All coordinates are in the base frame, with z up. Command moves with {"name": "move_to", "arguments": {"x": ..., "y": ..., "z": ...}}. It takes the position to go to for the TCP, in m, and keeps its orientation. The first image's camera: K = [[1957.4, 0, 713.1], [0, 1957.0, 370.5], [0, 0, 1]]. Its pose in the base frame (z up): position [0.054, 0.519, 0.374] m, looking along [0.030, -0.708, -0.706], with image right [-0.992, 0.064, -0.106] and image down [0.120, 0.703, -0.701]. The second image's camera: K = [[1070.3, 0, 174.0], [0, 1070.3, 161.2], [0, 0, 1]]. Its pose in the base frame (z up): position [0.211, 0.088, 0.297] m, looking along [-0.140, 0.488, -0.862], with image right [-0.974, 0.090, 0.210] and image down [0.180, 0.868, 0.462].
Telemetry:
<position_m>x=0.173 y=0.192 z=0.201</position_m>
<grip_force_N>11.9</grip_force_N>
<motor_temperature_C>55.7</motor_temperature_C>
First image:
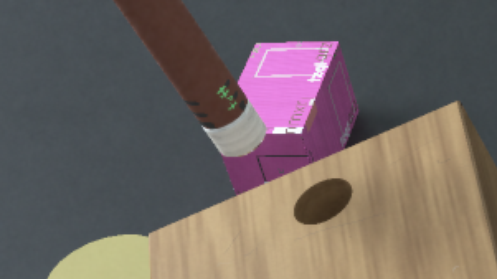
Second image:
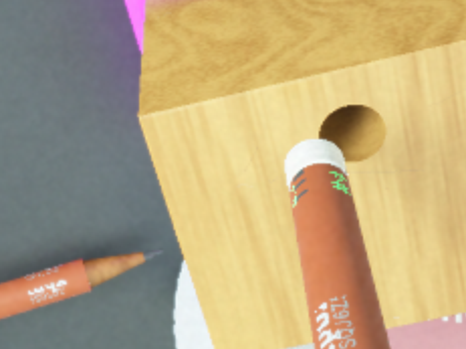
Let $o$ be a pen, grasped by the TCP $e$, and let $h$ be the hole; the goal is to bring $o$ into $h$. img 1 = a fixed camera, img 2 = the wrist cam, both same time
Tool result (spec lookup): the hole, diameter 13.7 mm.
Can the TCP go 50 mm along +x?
{"name": "move_to", "arguments": {"x": 0.223, "y": 0.192, "z": 0.201}}

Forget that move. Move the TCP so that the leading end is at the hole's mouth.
{"name": "move_to", "arguments": {"x": 0.160, "y": 0.196, "z": 0.186}}
